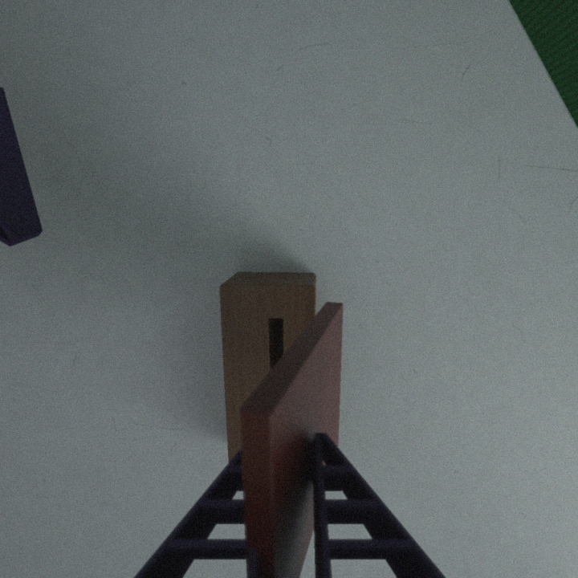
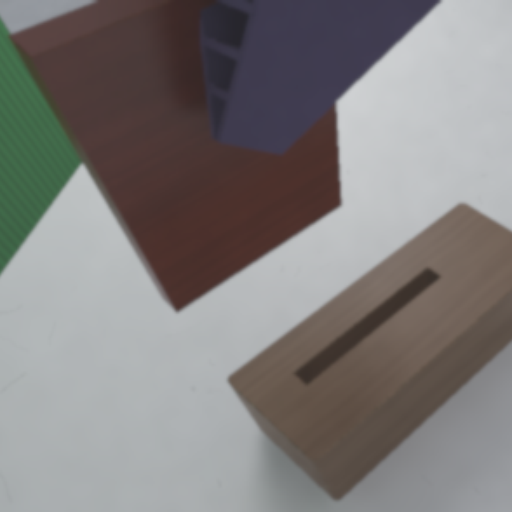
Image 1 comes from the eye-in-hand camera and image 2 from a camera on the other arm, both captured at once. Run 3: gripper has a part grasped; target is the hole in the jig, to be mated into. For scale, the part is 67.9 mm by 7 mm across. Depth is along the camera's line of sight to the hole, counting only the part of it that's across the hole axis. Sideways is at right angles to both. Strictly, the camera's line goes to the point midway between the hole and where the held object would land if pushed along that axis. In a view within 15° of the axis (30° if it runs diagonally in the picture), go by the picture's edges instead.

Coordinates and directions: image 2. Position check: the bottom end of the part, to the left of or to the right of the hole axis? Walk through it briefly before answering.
Leading end at (258, 249), hole at (370, 322)
Gap along the axis ≈ 30.3 mm
Pushed straight in, it lands at (284, 310)
Its miss has a component of 77.7 px to the left
Scale that way ≈ 2.68 px/mm
Offset = 77.7 / 2.68 = 29.0 mm
=> left
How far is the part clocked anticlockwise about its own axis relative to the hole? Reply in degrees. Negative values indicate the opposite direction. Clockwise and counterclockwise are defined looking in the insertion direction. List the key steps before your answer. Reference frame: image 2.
Across its leading end, its midline runs from (169, 306) to (335, 200)
Matched to the hole, that would run from (170, 306) to (335, 199)
So it's rolled about 0°
=> 0
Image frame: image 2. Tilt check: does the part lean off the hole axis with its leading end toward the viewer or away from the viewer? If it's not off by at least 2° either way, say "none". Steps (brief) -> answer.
Leading end at (258, 249)
50 mm back along its center line: (223, 122)
If it were straight, that would be at (193, 101)
The difference has a component of 21.7 px toward the viewer
At about 2.21 px/mm, that's 21.7 / 2.21 = 9.8 mm
Its back end leans asin(9.8 / 50) = 11° that way, so its leading end points away from the viewer
=> away
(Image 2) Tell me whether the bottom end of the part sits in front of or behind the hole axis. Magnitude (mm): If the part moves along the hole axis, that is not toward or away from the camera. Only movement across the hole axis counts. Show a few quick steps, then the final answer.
Image 2: leading end at (258, 249), hole at (370, 322)
Image 1: leading end at (332, 376), hole at (276, 378)
Let g be the gap along the axis, d the offset away from image 2's camera, and s the offset to the right in image 2
s ≈ -29.0 mm
In image 2 it looks 31.2 mm out along the axis: 0.65 g + 0.75 d + 0.08 s = 31.2
In image 1 it looks 23.7 mm across the axis (right is positive): 0.98 d - 0.21 s = 23.7
Solving: g = 30.8 mm, d = 18.0 mm
=> behind, 18.0 mm
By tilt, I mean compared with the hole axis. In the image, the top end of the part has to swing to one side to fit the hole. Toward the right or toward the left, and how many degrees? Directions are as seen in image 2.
Toward the left, 7°
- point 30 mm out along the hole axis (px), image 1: (268, 409)
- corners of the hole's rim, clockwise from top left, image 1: (268, 318), (282, 318), (284, 434), (270, 434)
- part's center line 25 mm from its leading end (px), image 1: (319, 406)
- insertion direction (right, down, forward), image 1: [0.09, -0.23, 0.97]
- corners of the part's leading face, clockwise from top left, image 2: (162, 299), (328, 194), (342, 206), (177, 313)
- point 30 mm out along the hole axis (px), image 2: (356, 262)
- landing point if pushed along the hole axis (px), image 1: (331, 349)
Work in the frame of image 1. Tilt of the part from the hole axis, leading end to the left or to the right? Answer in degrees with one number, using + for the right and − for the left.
+13
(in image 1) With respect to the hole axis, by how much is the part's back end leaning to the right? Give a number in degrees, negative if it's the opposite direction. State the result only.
-13
